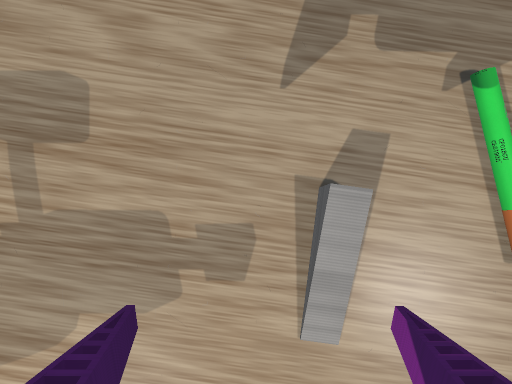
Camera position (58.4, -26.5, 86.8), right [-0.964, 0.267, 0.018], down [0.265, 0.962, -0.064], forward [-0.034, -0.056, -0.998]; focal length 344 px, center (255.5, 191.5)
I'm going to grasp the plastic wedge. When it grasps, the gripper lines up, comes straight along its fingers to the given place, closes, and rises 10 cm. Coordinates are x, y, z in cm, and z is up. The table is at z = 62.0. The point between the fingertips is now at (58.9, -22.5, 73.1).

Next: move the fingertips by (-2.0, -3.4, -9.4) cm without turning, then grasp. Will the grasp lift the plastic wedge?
No.

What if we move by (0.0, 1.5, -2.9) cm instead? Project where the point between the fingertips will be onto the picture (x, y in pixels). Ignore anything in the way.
(271, 329)

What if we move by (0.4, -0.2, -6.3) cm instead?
(252, 281)
